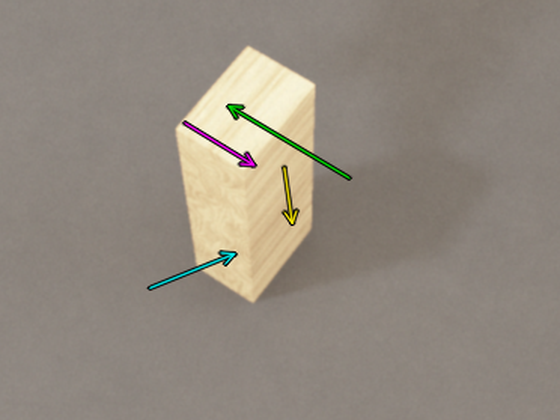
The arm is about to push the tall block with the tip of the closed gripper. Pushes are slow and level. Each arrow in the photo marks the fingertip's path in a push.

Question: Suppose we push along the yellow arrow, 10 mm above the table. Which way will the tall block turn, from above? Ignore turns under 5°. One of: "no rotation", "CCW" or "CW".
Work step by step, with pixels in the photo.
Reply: The push goes from [284, 167] to [292, 223].
In the photo, it goes mostly down.
The center of mass is at [250, 184]. Projected to the push's height, it's at [254, 237].
The push's line passes right of the center of mass.
Pushing down, right of the center of mass, turns it clockwise.
Answer: CW
